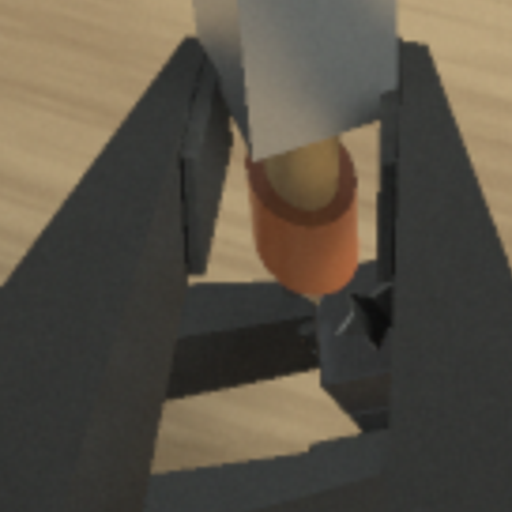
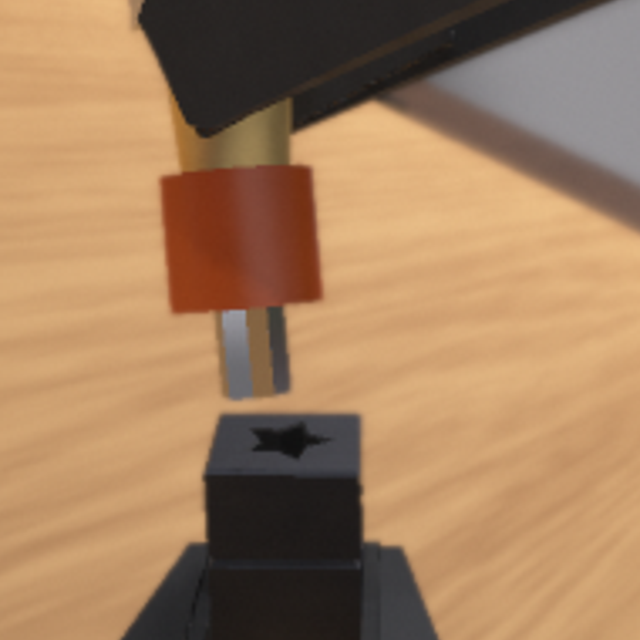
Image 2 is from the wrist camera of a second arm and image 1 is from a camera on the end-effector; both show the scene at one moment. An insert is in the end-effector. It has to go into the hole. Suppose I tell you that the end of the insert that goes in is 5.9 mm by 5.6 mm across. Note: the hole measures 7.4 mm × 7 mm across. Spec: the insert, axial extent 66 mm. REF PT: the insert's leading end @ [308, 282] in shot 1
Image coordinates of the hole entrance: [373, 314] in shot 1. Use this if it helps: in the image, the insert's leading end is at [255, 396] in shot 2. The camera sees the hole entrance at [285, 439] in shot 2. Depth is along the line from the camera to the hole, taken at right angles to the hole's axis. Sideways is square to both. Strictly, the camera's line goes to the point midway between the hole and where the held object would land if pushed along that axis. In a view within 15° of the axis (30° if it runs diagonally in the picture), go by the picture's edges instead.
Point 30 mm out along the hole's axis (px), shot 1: [269, 173]
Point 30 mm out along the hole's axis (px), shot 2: [278, 96]
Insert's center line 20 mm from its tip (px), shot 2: [234, 153]
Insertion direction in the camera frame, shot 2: [0.00, 0.97, 0.26]
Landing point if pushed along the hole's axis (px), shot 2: [258, 462]
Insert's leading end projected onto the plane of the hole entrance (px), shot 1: [327, 307]
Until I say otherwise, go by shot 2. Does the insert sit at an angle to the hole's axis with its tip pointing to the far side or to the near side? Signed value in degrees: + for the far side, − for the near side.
-18
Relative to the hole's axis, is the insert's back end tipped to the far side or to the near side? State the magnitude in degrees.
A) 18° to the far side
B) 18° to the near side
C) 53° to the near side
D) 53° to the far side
A
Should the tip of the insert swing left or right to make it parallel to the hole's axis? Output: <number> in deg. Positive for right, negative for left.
-4
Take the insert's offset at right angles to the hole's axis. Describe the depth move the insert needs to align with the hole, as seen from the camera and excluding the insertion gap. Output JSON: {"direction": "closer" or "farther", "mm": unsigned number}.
{"direction": "farther", "mm": 4.4}
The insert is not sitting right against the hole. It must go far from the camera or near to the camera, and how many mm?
Far from the camera, by 4.4 mm.
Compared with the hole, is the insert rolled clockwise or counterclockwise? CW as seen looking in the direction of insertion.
Counterclockwise
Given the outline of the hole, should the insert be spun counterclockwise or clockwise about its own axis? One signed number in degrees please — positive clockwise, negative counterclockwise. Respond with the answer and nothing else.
18
